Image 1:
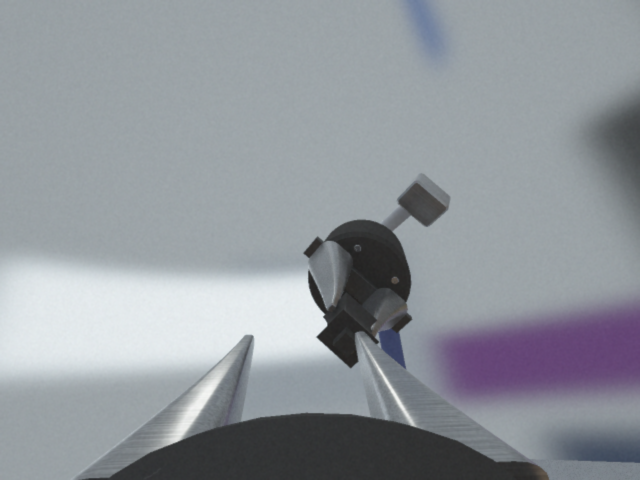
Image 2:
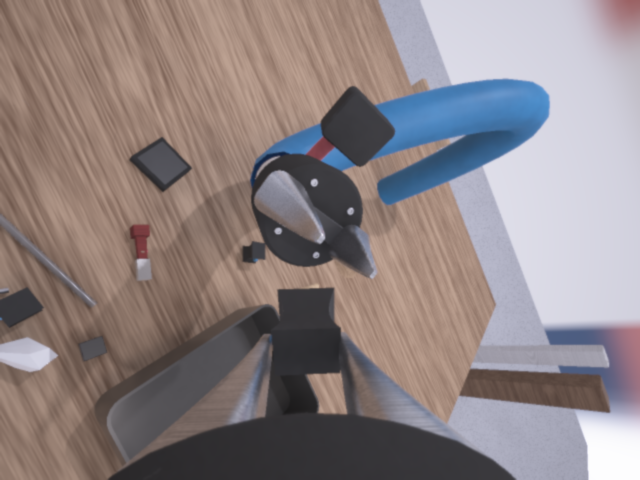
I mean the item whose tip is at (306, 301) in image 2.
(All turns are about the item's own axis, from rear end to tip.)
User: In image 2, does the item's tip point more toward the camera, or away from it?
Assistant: Away

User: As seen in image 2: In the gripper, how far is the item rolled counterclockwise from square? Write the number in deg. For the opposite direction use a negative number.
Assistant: 1
